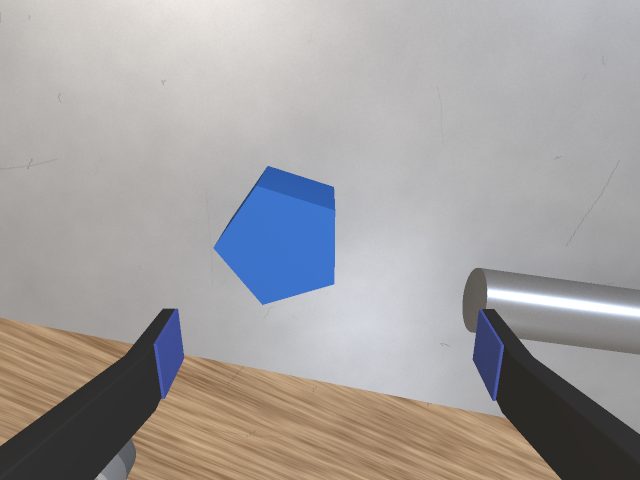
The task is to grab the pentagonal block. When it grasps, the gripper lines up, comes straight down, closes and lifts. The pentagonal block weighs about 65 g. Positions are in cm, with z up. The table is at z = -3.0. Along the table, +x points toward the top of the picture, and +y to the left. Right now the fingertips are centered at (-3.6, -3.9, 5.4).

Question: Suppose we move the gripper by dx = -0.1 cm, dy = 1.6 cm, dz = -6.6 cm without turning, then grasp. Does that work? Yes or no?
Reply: Yes

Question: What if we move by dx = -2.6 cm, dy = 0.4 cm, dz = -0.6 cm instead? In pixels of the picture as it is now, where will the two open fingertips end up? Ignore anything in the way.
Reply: (183, 386) and (452, 387)

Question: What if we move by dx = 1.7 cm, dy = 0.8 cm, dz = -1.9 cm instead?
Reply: (169, 264) and (442, 264)
